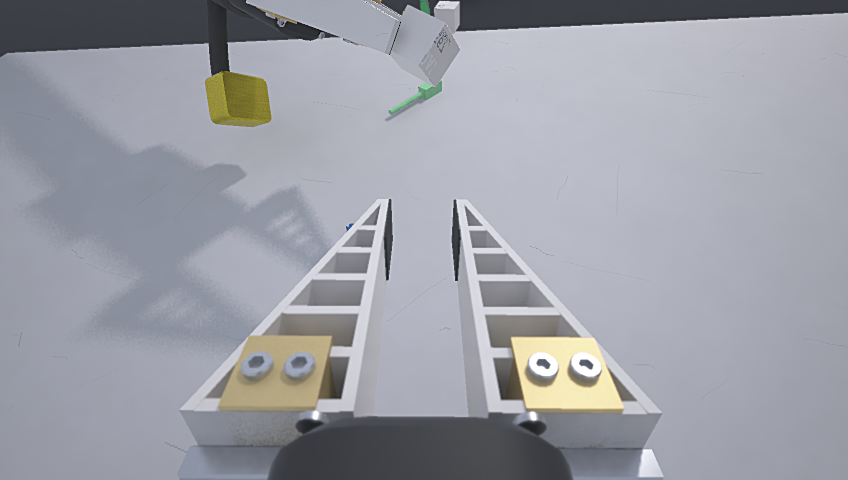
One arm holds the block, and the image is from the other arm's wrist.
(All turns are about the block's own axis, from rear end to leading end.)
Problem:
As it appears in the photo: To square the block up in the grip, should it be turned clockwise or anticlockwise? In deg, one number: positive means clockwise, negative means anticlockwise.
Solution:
-20
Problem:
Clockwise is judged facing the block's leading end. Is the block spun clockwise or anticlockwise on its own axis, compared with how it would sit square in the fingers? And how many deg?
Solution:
clockwise, 20°
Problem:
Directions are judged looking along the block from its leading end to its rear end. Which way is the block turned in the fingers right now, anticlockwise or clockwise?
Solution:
clockwise
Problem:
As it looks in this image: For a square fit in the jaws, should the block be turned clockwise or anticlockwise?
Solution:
anticlockwise
